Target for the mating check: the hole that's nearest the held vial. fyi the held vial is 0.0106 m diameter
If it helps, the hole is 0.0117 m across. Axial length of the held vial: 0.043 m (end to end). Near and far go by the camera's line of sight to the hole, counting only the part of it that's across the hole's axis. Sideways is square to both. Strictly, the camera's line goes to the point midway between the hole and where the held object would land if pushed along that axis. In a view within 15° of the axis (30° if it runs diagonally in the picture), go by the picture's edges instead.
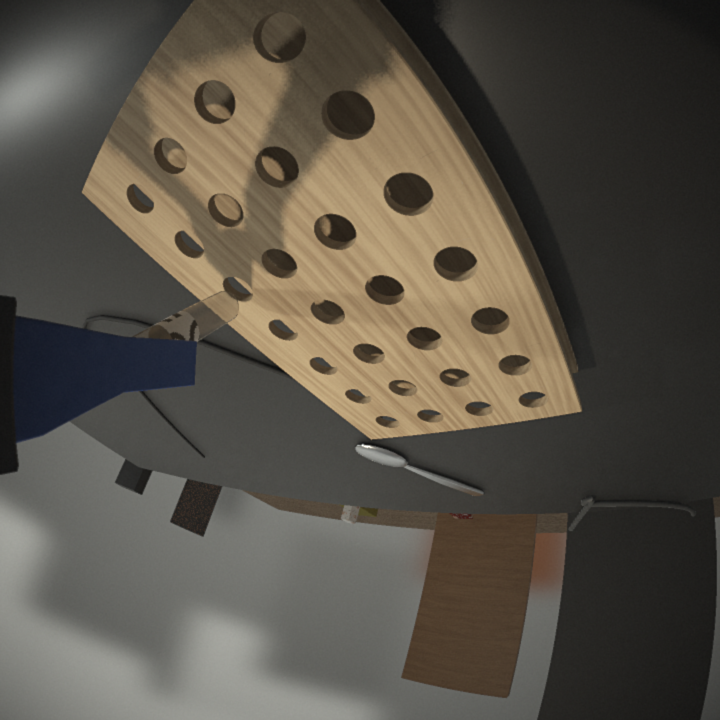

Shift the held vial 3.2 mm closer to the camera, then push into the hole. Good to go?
No. Swing the held vial's back end 20 degrees right and 18 degrees farther from the camera, pivoting on its tip. Then make that move, and slide it straight in.
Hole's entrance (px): (237, 289)
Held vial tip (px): (227, 304)
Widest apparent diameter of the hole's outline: 33 px
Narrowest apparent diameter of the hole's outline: 20 px
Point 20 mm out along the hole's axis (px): (210, 333)
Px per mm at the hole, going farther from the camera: 1.7
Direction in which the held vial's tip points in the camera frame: [0.31, -0.43, 0.85]
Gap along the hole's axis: 5.3 mm
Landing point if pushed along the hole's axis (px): (234, 294)
